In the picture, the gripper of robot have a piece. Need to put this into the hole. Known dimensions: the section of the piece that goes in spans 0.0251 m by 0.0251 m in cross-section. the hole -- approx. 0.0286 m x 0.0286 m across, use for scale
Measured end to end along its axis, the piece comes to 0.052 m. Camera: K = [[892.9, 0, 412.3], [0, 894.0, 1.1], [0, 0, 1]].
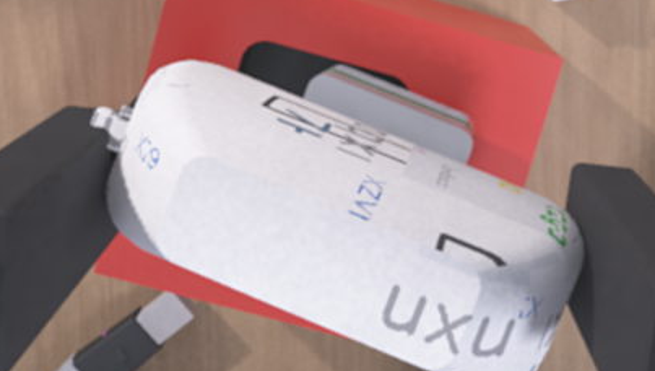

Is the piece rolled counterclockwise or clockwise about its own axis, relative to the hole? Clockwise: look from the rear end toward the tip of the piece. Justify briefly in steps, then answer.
Across its tip, its midline runs from (309, 133) to (445, 188)
Matched to the hole, that would run from (307, 139) to (448, 182)
So it's rolled about 5° clockwise
Answer: clockwise

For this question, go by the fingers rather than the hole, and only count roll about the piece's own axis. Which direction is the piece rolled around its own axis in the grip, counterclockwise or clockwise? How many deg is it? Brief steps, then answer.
Across its tip, its midline runs from (309, 133) to (445, 188)
Square in the fingers, that would run from (305, 150) to (450, 170)
So it's rolled about 14° clockwise
Answer: 14 degrees clockwise

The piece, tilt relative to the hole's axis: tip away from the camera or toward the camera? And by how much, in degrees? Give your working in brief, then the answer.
Tip at (377, 160)
50 mm back along its center line: (320, 255)
If it were straight, that would be at (374, 299)
The difference has a component of 34.3 px toward the camera
At about 9.07 px/mm, that's 34.3 / 9.07 = 3.8 mm
Its rear end leans asin(3.8 / 50) = 4° that way, so its tip points away from the camera
Answer: 4 degrees away

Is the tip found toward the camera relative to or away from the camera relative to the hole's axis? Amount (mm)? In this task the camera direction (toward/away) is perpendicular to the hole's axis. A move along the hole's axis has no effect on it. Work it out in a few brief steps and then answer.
Tip at (377, 160), hole at (308, 140)
Gap along the axis ≈ 3.6 mm
Pushed straight in, it lands at (377, 154)
Its miss has a component of 3.5 px away from the camera
Scale that way ≈ 5.91 px/mm
Offset = 3.5 / 5.91 = 0.6 mm
Answer: 0.6 mm away

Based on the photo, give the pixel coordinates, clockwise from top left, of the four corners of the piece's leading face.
(335, 65), (473, 120), (419, 256), (283, 200)

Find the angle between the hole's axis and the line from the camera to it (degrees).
16
